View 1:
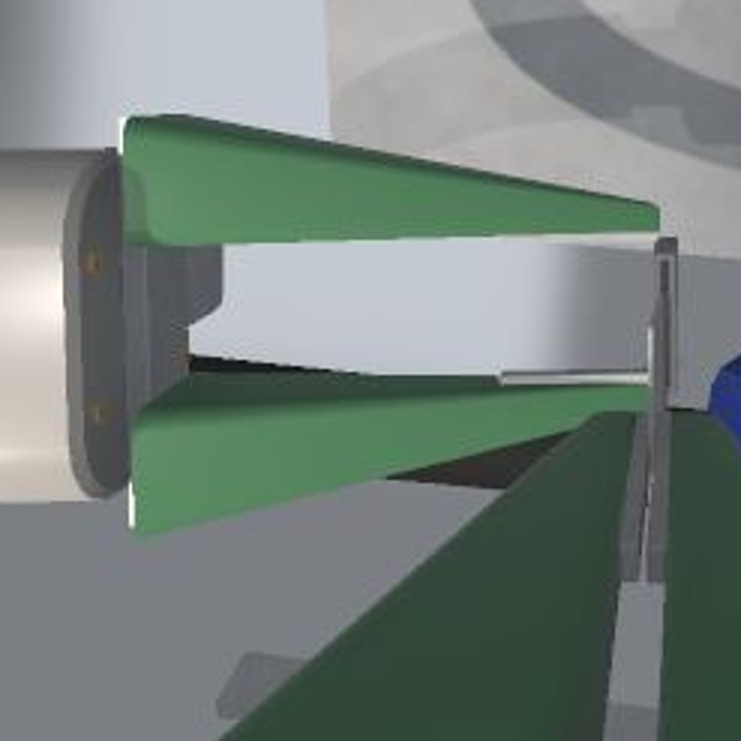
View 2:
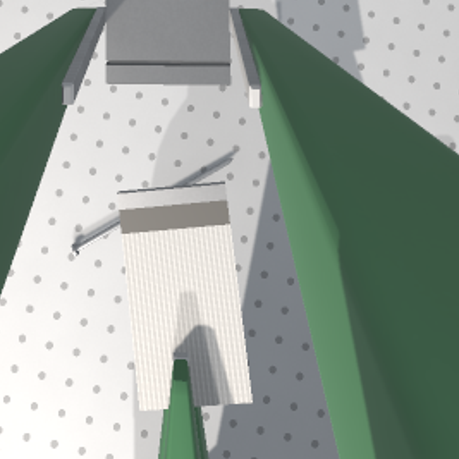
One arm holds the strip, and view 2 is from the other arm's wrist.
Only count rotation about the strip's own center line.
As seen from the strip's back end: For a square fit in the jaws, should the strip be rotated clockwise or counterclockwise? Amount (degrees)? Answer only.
0.0°
